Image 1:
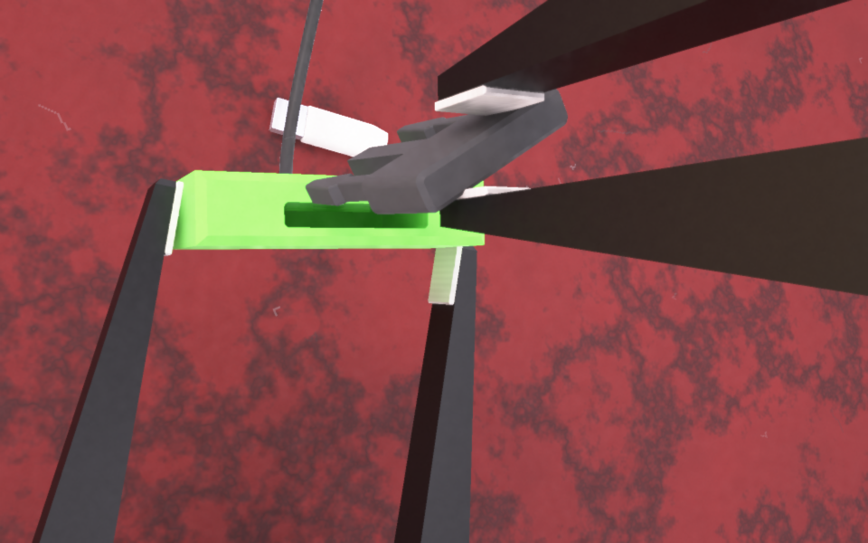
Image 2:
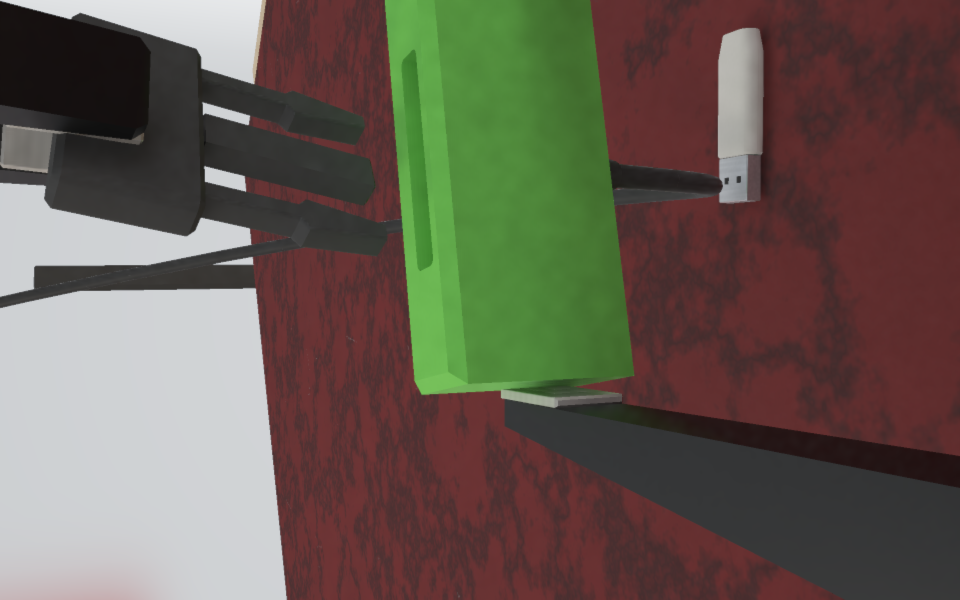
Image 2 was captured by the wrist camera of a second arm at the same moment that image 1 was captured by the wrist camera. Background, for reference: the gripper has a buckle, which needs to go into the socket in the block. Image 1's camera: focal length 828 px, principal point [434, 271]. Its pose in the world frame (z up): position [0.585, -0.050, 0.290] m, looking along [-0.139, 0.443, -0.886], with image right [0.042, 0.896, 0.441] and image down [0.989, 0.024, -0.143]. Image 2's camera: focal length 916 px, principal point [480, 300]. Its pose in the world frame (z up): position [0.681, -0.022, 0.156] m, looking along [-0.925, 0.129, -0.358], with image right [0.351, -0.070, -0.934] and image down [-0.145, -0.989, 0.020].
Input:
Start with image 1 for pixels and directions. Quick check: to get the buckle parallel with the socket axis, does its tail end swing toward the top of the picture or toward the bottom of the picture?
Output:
up
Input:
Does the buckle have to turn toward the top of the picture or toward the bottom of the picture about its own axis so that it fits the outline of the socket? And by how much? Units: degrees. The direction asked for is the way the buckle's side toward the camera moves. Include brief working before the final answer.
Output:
Across its leading end, its midline runs from [357, 153] to [366, 172]
Matched to the socket, that would run from [361, 152] to [361, 173]
So it's rolled about 30° toward the bottom of the picture
=> 30 degrees up
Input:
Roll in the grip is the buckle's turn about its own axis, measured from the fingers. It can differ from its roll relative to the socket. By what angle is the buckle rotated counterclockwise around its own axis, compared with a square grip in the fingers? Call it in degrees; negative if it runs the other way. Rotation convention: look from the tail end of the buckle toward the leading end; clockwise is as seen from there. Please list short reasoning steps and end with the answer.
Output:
Across its leading end, its midline runs from [357, 153] to [366, 172]
Square in the fingers, that would run from [361, 152] to [361, 173]
So it's rolled about 30° counterclockwise
=> +30
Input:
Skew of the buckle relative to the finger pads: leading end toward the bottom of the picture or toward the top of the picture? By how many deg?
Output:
3 degrees up
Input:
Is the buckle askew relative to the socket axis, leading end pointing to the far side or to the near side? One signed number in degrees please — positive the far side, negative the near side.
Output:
-9
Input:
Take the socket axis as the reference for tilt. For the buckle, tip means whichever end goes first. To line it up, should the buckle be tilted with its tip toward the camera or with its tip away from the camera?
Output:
Tilt it 9° with its tip away from the camera.
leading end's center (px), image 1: [361, 163]
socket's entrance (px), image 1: [359, 215]
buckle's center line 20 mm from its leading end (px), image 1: [410, 157]
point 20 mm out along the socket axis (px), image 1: [393, 209]
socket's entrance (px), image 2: [416, 159]
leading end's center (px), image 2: [369, 182]
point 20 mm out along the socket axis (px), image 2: [296, 149]
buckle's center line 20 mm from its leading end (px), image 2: [254, 152]
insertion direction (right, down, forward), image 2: [0.87, 0.00, 0.49]
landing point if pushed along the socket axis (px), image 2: [388, 184]
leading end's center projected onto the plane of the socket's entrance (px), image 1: [356, 164]
